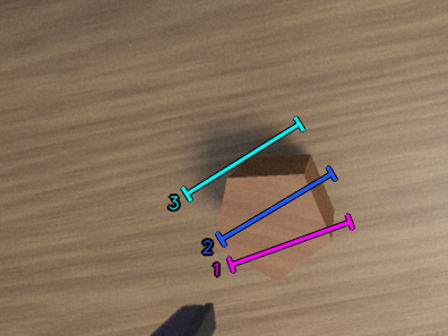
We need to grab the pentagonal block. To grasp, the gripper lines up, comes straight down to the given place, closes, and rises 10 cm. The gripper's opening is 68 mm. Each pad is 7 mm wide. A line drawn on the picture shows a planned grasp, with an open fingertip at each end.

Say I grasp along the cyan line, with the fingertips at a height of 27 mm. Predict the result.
A finger catches its edge, and pushes it aside.
